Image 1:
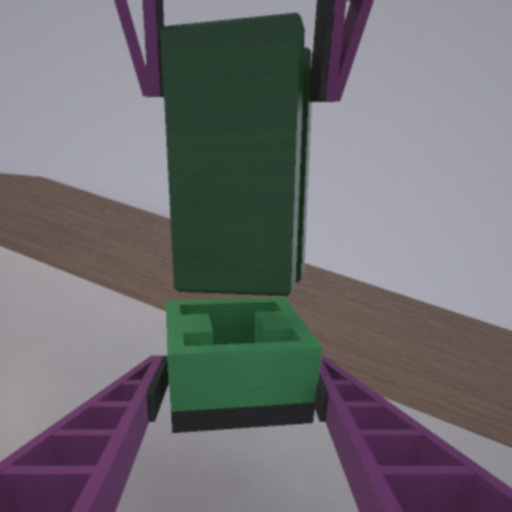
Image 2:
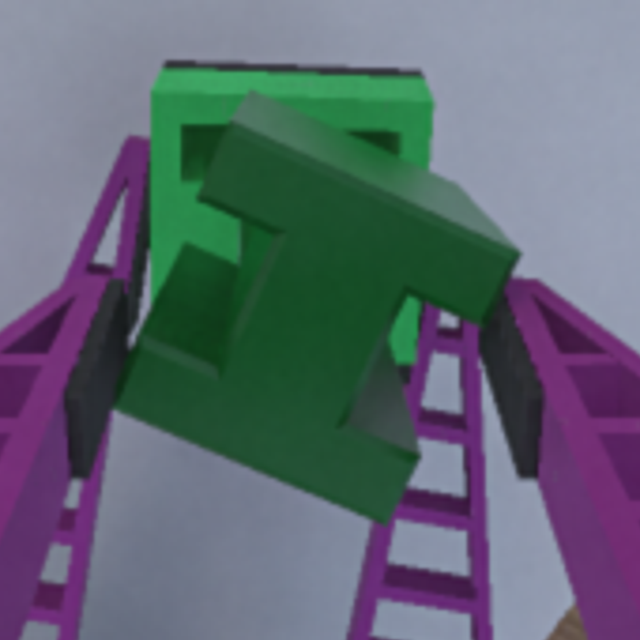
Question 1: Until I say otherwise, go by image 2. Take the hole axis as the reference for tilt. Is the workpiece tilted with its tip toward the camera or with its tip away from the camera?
It's tilted 8° with its tip away from the camera.

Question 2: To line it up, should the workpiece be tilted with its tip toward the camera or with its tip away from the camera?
Tilt it 8° with its tip toward the camera.

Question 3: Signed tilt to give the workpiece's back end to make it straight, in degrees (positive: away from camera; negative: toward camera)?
+8°

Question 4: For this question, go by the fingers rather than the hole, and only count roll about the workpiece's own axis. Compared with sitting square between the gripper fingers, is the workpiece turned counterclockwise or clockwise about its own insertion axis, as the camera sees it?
Clockwise

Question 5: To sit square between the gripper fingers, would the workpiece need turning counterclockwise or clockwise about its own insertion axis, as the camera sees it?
Counterclockwise

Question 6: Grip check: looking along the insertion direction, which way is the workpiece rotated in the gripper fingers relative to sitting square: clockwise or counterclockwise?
Clockwise

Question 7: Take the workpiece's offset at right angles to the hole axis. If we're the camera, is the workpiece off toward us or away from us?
toward us

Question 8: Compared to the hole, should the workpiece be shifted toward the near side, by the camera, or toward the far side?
Toward the far side, 3 mm.

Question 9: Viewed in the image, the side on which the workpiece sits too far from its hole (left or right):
Right

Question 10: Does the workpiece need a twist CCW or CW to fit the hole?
It needs a 22° twist CCW.

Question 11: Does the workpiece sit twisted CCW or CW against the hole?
It sits twisted 22° CW.
